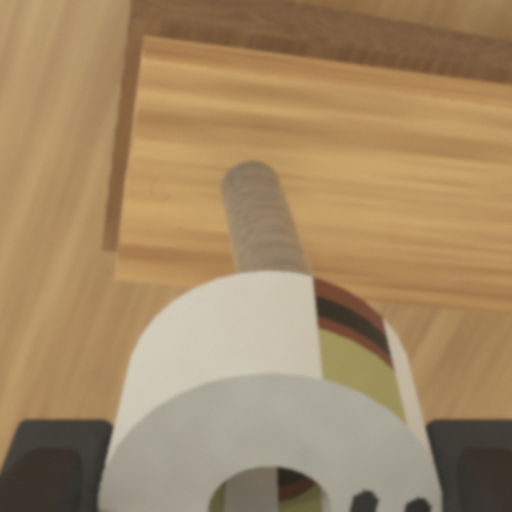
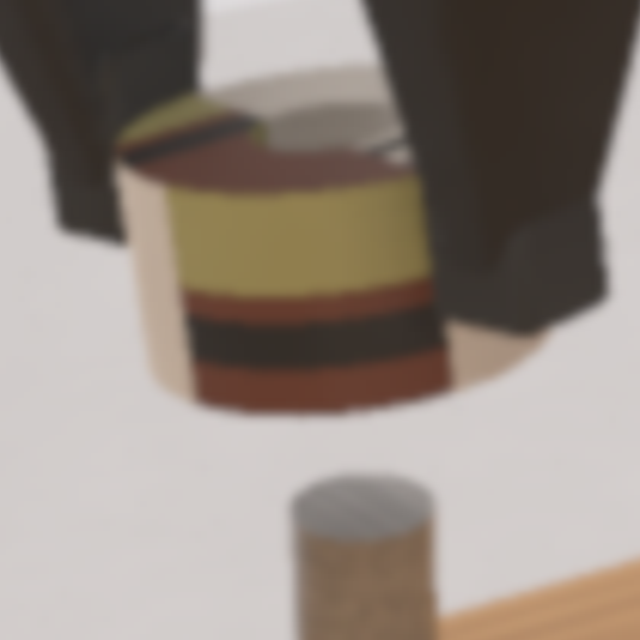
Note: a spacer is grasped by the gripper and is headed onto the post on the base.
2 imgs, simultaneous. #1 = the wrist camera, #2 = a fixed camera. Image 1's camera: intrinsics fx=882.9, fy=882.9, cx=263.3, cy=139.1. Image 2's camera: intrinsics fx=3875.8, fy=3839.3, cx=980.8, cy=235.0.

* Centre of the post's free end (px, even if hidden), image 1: (300, 371)
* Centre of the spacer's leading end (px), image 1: (268, 394)
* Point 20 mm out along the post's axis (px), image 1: (334, 496)
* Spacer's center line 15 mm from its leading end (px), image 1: (269, 503)
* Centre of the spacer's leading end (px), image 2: (355, 340)
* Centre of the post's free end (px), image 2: (362, 505)
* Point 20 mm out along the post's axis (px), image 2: (354, 254)
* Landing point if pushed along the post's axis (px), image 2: (358, 462)
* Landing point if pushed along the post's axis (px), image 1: (257, 340)
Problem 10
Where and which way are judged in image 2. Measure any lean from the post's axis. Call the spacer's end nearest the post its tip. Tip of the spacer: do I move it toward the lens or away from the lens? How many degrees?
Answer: Away from the lens, 5°
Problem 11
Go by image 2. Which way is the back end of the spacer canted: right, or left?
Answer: It's canted left.
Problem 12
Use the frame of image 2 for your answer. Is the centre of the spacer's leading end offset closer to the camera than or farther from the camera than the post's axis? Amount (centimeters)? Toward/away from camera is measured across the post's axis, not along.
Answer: Farther, 0.68 cm
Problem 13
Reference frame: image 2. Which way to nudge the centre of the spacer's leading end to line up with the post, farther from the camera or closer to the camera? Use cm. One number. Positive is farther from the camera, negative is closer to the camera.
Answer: -0.68
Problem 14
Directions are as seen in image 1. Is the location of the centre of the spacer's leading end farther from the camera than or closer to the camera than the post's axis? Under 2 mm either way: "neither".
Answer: Closer
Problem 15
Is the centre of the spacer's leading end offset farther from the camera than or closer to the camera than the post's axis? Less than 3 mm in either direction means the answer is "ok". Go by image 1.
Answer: Closer
